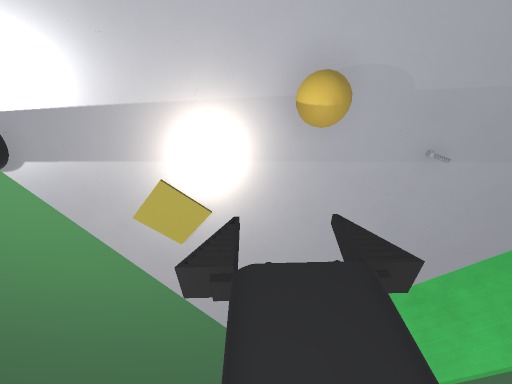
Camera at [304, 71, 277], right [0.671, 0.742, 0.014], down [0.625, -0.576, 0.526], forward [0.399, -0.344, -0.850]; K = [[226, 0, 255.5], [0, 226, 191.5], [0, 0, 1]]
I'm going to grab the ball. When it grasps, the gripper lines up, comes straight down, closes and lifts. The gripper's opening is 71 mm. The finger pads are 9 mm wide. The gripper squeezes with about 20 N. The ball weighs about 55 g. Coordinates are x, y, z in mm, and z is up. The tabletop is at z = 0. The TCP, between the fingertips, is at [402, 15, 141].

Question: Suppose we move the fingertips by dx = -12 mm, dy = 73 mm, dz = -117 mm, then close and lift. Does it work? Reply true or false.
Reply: true
